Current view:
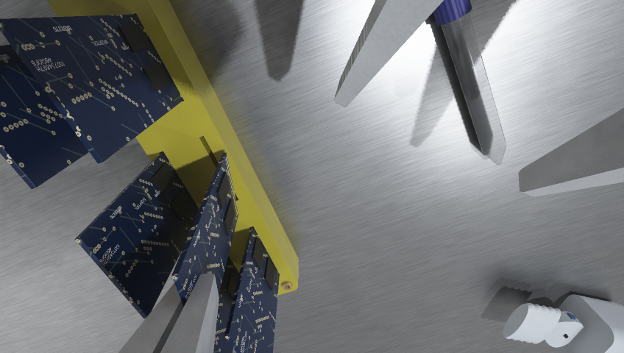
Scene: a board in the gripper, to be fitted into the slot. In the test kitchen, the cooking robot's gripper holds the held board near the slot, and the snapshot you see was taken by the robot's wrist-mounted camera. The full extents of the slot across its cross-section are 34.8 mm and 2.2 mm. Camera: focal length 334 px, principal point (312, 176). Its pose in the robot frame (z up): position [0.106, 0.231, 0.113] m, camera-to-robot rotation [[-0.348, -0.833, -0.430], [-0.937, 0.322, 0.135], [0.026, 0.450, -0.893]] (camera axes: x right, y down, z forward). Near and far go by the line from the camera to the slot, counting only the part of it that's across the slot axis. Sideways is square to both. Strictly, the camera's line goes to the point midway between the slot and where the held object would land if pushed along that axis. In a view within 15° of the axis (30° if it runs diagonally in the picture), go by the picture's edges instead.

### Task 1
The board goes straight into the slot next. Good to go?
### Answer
No. Tilt the board's rear end 3° left and 5° towards the camera, pivoting on its leading end. Roll it 18° counterclockwise, as seen from its rear end. Move the board 7.4 mm left and 3.6 mm towards the camera. Then guide it straight in.
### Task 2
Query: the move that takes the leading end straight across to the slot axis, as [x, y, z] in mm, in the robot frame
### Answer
[7.9, 2.3, 0.0]
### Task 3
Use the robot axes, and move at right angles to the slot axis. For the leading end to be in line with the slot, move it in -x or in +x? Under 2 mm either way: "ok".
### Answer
+x
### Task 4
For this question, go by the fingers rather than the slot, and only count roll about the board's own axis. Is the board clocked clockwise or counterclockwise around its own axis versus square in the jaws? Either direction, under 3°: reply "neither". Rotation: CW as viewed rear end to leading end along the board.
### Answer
neither
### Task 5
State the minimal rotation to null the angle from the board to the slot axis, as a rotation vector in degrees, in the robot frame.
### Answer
[2, 5, 0]
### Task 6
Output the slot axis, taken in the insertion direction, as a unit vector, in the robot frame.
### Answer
[0.00, 0.00, -1.00]
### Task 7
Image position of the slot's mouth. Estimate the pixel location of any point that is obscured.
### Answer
(219, 170)
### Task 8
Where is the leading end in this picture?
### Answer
(231, 185)
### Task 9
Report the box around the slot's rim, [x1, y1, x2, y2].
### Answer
[199, 135, 238, 201]
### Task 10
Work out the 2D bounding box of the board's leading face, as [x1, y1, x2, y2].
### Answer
[222, 152, 238, 214]
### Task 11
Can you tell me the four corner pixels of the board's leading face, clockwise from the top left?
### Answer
(222, 152), (226, 152), (238, 214), (235, 214)
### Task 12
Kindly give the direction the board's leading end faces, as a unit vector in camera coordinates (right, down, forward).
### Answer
[-0.03, -0.53, 0.85]
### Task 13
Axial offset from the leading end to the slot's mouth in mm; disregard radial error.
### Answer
2.3 mm
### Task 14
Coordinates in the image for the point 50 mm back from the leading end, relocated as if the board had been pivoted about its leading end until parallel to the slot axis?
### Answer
(202, 257)
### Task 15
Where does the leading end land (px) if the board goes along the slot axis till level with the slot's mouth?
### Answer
(232, 182)
